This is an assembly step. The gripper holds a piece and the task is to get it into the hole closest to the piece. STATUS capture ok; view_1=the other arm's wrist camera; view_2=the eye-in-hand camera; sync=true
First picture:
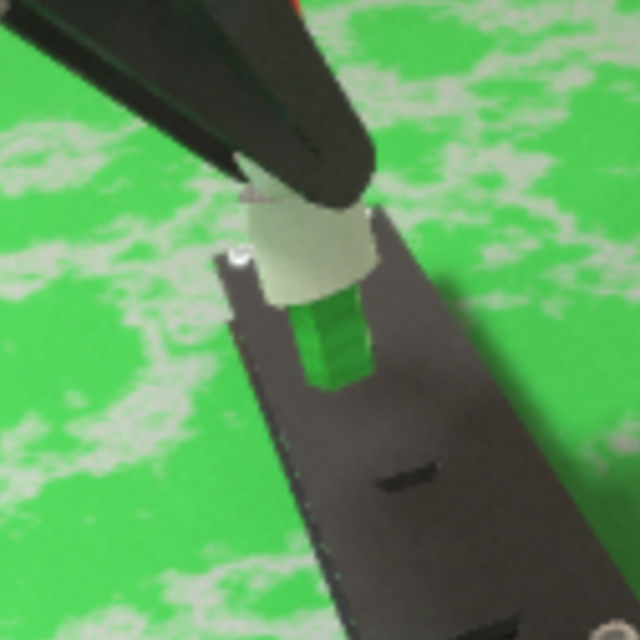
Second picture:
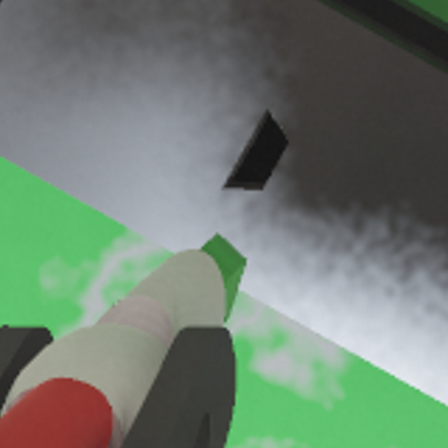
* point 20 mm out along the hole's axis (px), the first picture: (378, 360)

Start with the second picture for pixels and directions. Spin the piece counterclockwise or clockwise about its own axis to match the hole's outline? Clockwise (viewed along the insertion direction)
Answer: clockwise

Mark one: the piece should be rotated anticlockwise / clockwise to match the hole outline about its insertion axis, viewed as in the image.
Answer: clockwise
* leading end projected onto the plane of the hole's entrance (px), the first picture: (385, 513)
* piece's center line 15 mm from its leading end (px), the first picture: (321, 275)
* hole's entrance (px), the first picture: (408, 478)
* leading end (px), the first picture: (347, 376)
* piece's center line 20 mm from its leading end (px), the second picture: (154, 350)
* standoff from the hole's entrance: 23 mm
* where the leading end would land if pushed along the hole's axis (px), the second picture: (284, 221)
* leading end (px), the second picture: (222, 282)
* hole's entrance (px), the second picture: (260, 157)

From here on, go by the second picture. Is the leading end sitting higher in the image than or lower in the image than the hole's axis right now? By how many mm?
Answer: lower, 7 mm

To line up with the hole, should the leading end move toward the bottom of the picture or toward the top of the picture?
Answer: up

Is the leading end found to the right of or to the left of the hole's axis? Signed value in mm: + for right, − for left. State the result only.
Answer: 3

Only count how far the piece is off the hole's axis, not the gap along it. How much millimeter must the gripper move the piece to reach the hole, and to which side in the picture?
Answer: 3 mm to the left
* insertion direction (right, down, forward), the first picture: [0.19, 0.80, 0.57]

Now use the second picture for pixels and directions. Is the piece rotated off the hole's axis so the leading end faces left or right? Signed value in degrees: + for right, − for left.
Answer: -1

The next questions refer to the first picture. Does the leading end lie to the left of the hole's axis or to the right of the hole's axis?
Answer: left

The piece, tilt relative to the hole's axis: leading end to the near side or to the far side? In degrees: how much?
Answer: far side, 1°
